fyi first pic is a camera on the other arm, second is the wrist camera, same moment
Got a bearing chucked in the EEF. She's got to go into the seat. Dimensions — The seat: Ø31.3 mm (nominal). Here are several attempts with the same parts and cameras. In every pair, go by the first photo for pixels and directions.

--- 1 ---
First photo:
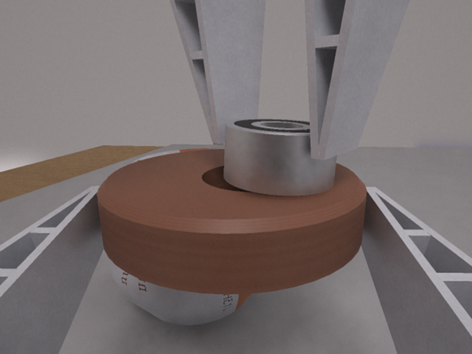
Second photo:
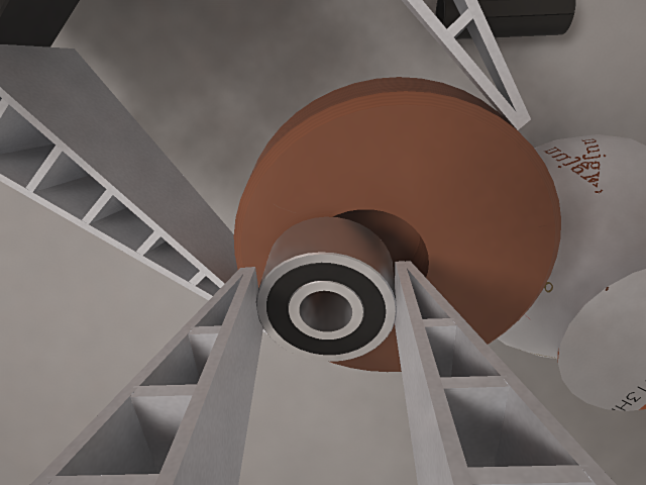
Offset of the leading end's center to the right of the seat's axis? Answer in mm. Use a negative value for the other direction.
+7

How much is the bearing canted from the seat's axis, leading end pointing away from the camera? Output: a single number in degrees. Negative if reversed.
0

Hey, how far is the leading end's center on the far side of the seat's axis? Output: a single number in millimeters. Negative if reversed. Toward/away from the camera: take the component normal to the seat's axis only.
-5
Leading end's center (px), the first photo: [277, 177]

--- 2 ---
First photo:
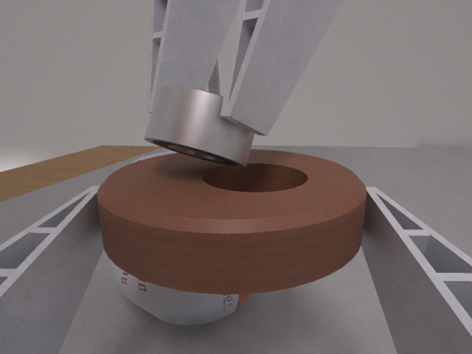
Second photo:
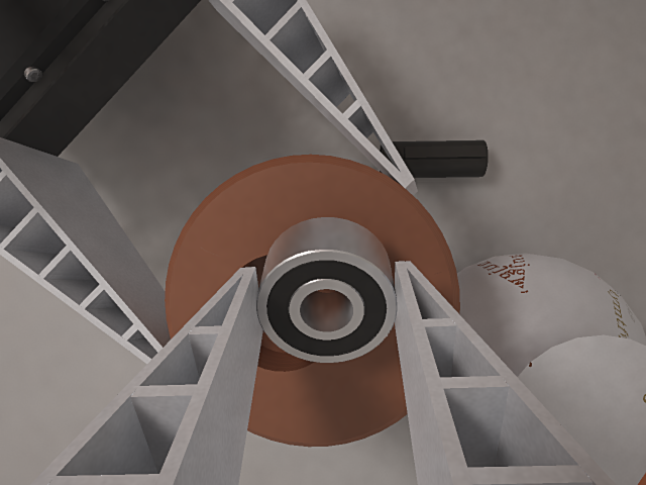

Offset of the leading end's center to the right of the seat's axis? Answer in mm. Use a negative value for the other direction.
-17

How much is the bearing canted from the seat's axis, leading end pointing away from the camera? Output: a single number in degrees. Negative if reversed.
-19

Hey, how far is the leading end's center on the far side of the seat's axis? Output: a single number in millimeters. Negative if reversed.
+2
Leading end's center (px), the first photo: [195, 153]

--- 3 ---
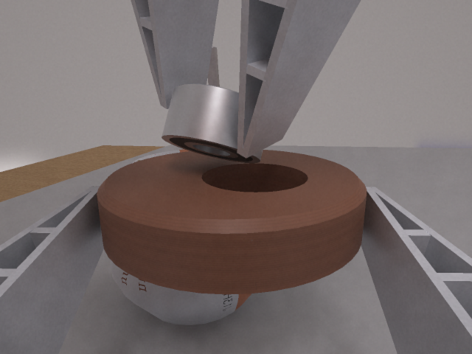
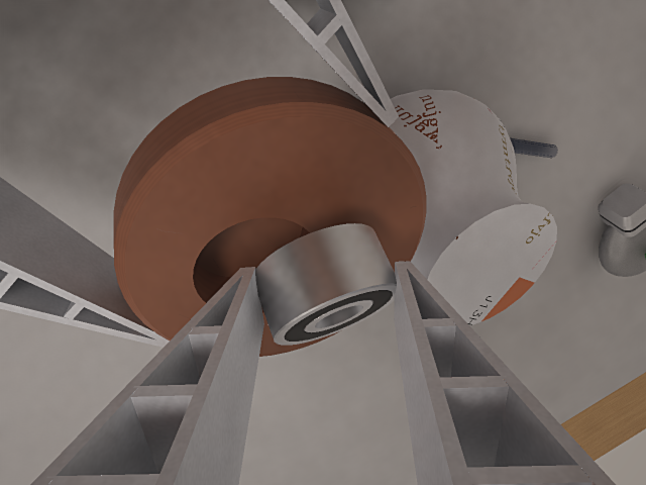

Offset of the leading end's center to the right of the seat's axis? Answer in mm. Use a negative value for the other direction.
-13

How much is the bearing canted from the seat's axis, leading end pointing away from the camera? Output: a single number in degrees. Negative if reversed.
-21

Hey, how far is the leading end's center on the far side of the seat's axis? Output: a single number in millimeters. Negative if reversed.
+5
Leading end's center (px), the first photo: [211, 150]

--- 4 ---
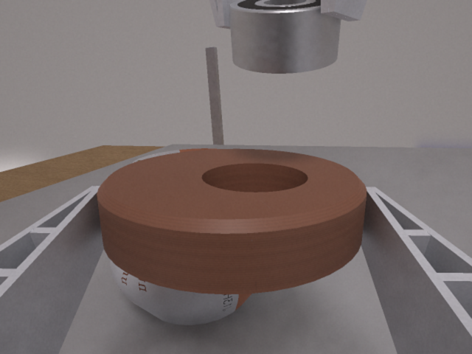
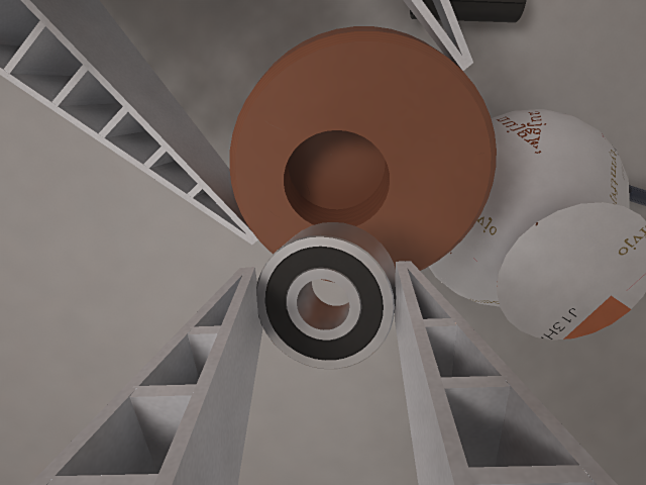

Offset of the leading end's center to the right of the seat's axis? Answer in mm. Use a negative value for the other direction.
+8

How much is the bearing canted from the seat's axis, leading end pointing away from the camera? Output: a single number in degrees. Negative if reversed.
+18

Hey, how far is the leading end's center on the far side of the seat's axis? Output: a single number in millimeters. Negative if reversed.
+10
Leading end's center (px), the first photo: [284, 57]

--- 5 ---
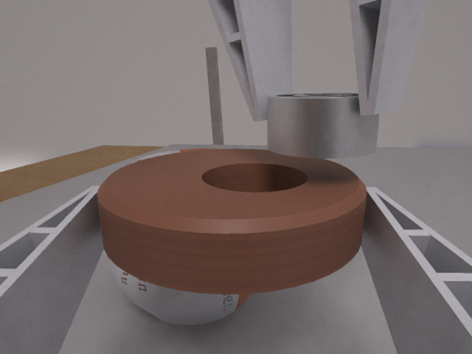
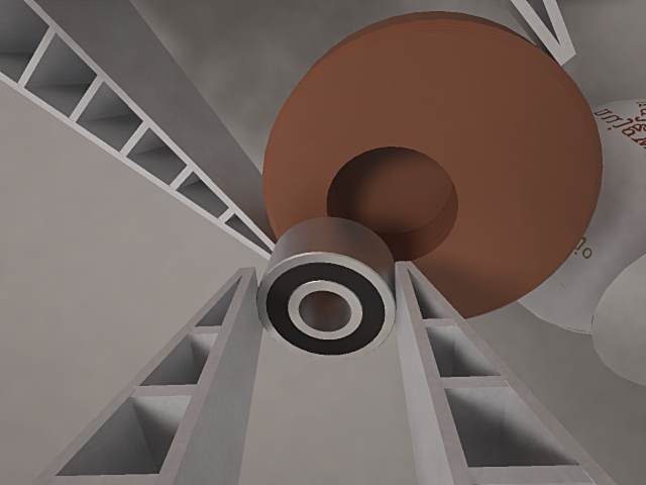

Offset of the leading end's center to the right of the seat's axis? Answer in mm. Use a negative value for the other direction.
+19

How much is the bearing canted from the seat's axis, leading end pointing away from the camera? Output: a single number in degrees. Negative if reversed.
-1
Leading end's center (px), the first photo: [320, 147]

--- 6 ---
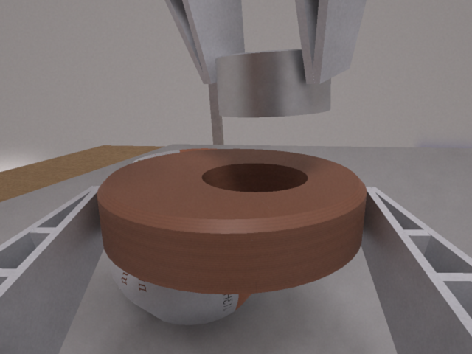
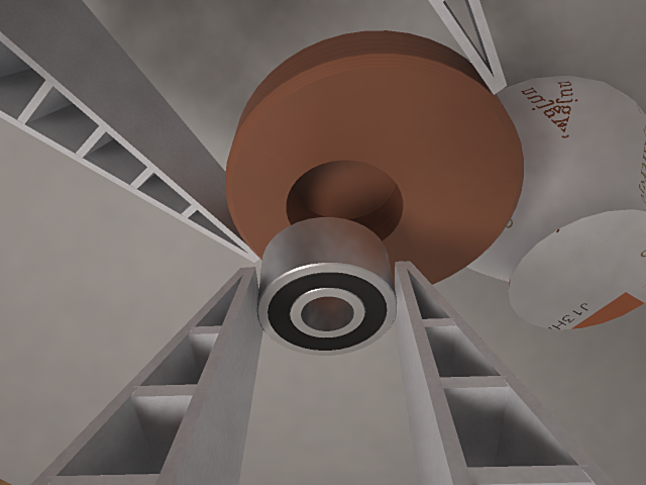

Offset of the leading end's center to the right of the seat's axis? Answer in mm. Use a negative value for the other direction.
+5

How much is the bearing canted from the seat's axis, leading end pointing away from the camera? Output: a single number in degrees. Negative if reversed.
0

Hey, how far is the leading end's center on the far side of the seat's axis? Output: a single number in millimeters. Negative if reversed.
-1
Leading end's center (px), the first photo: [273, 111]
